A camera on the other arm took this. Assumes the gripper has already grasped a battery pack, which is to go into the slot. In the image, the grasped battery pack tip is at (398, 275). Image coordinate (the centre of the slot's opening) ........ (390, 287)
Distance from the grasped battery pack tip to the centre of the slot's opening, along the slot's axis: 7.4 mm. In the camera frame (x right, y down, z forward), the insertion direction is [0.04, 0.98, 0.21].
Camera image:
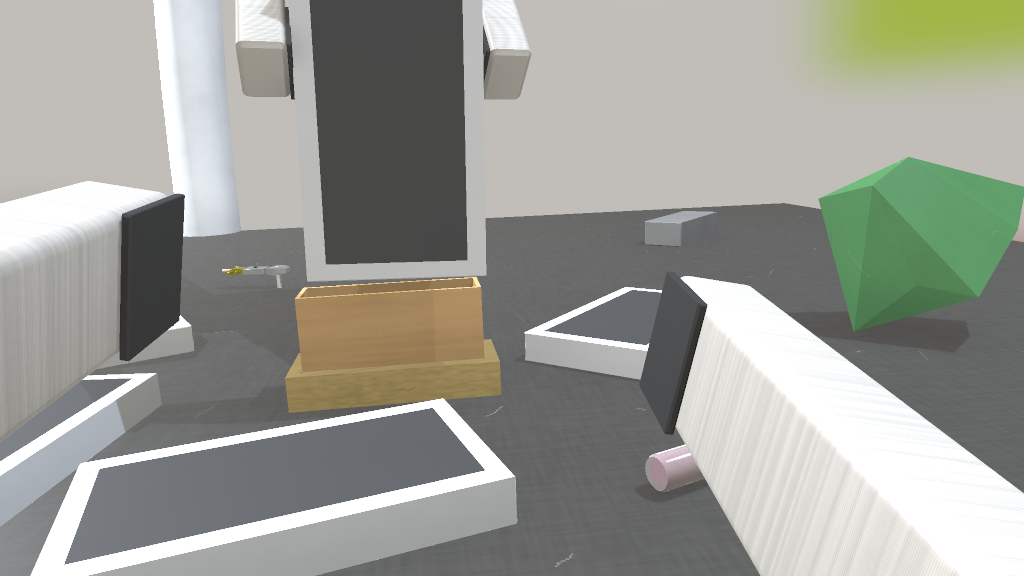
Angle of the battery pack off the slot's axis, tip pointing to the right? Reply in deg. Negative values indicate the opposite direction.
-2
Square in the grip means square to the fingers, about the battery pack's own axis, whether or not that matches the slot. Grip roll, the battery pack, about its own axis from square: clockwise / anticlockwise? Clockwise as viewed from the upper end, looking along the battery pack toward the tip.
Clockwise
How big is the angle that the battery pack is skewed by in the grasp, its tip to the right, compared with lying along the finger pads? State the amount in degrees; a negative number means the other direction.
0
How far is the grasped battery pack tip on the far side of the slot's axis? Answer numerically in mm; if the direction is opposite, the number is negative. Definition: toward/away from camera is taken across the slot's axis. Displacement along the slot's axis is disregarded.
-19.3
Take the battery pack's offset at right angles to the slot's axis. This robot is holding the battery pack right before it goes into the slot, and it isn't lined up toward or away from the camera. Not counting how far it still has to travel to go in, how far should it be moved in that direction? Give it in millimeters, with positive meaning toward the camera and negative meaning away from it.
-19.3 mm
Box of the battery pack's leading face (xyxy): [307, 269, 486, 282]
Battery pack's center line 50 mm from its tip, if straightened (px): (386, 106)
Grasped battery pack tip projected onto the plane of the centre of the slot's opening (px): (400, 299)
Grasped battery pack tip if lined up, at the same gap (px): (388, 265)
